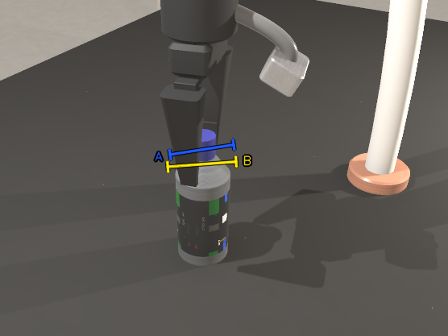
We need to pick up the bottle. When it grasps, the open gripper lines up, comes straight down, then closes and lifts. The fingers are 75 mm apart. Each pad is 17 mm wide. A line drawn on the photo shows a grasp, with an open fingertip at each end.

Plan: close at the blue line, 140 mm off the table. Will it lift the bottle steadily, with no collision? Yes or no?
Yes
